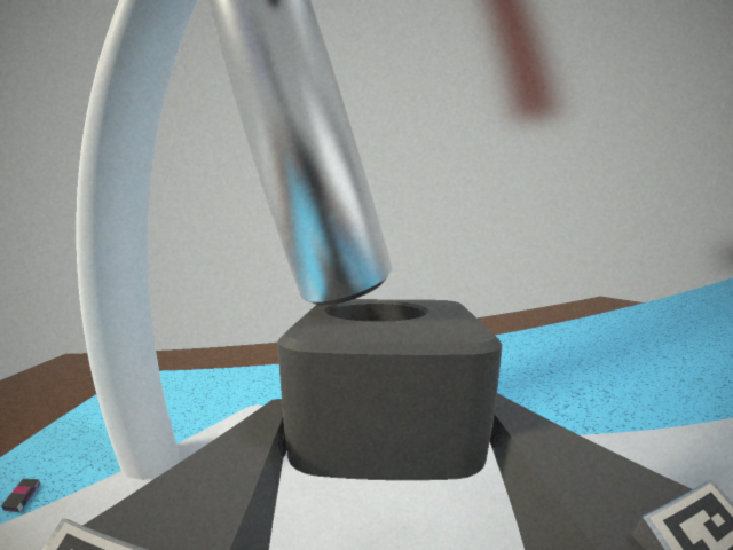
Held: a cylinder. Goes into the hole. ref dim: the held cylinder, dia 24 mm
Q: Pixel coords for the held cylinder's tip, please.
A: (348, 286)
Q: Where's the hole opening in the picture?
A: (376, 309)
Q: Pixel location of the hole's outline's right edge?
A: (425, 309)
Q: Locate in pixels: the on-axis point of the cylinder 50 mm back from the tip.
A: (286, 91)
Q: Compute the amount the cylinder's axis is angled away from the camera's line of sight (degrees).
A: 71 degrees
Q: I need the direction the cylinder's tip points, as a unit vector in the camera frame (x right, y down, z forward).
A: [0.28, 0.91, 0.31]
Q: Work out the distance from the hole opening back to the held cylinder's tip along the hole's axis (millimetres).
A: 6 mm
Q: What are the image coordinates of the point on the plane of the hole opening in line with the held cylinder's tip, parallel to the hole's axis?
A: (348, 311)
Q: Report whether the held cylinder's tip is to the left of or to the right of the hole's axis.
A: Left
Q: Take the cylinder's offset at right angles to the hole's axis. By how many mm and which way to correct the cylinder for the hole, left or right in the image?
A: 7 mm right
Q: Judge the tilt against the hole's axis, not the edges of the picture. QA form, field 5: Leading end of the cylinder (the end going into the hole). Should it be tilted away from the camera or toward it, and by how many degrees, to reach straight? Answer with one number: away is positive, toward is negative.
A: -13°
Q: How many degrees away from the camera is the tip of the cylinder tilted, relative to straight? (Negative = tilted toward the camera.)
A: 13°
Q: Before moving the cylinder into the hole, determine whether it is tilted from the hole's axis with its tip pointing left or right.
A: Right
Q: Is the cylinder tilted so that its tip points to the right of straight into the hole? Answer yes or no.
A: yes
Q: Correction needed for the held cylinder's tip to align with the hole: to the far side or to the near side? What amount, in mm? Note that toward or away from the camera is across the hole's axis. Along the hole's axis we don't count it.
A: Far side, 3 mm
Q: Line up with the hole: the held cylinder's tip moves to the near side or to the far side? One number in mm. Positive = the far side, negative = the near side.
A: 3
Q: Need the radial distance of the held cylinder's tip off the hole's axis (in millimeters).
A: 8 mm
